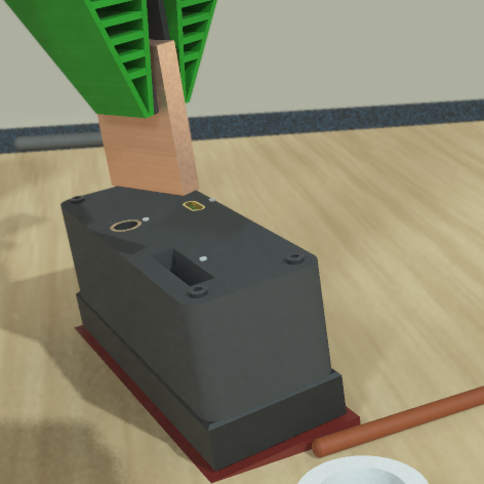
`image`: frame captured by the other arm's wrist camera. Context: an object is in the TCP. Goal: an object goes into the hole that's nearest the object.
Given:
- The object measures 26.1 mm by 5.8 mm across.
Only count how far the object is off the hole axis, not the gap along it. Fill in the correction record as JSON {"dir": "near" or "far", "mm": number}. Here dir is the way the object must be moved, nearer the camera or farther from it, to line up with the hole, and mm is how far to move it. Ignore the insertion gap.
{"dir": "near", "mm": 4.1}

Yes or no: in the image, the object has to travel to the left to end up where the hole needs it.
No
